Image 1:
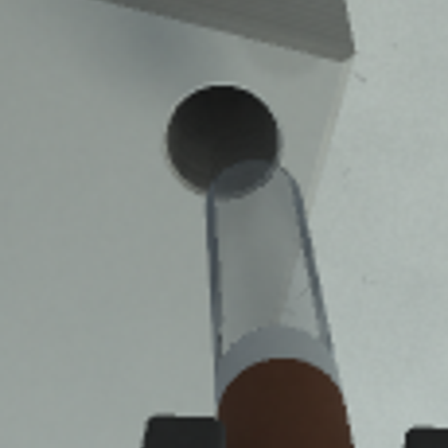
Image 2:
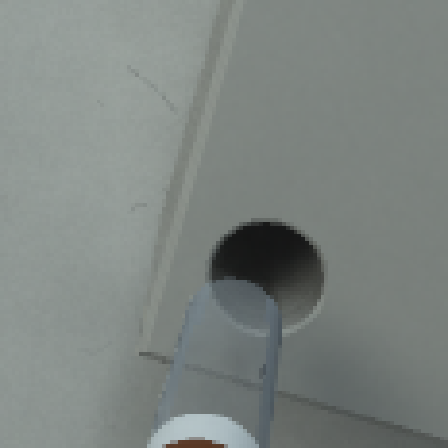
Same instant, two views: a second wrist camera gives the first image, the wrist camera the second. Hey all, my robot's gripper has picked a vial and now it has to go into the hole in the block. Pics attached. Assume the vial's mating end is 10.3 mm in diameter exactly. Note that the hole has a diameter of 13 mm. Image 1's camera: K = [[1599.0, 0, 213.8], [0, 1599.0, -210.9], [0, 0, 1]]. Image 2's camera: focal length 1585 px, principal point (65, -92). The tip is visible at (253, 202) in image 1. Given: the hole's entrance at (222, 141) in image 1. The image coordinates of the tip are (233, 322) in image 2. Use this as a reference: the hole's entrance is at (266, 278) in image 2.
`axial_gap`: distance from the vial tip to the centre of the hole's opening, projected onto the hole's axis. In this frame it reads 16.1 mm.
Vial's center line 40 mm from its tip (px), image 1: (280, 408)
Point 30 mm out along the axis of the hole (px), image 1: (215, 252)
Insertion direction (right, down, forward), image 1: [0.03, -0.14, 0.99]
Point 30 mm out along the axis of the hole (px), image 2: (269, 383)
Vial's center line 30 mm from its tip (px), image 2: (210, 441)
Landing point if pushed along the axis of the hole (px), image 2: (235, 271)
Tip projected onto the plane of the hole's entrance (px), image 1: (254, 147)
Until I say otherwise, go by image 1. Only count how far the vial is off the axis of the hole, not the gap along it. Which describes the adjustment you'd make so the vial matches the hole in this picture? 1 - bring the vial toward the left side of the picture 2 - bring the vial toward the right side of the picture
1
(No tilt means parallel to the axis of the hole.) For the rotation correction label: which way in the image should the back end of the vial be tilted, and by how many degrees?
Left, 3°
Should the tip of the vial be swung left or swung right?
It should be swung right.
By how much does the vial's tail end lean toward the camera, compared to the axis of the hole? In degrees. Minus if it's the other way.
-1
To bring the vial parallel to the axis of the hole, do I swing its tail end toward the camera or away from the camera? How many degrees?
Toward, 1°
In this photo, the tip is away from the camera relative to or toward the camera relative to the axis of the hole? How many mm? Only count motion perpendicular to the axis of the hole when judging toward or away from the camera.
Away, 1 mm
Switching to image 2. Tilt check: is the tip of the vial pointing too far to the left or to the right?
right
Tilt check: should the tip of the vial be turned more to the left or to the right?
left
